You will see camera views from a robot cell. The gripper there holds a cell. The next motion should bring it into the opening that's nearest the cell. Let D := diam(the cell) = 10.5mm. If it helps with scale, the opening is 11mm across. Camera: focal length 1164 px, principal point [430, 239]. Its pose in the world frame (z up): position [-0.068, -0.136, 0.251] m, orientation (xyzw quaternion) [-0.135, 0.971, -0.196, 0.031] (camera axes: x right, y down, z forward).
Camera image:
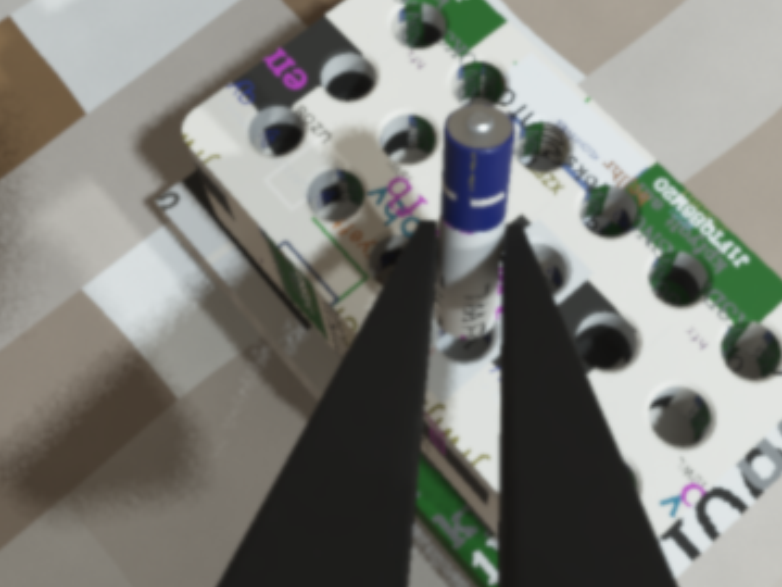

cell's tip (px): [464, 315]
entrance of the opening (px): [463, 331]
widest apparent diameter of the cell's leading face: 58 px
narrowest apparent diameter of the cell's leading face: 45 px
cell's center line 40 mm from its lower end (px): [478, 146]
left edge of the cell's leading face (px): [435, 313]
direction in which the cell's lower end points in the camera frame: [-0.03, 0.67, 0.74]
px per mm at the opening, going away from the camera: 5.3
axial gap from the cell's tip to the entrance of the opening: 8 mm
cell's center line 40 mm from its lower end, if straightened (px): [470, 222]
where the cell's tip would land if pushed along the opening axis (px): [463, 330]

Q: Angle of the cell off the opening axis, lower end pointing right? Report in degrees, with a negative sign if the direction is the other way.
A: -1

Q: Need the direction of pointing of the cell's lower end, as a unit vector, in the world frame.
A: [-0.06, 0.33, -0.94]

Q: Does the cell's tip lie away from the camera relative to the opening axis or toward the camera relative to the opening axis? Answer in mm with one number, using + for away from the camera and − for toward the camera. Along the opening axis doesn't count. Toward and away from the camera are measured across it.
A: 0

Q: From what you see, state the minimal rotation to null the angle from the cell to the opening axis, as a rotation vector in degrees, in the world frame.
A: [-19, -3, 0]

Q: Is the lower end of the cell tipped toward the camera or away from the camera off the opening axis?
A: toward

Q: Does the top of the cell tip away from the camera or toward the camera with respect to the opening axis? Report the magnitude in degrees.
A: away, 20°
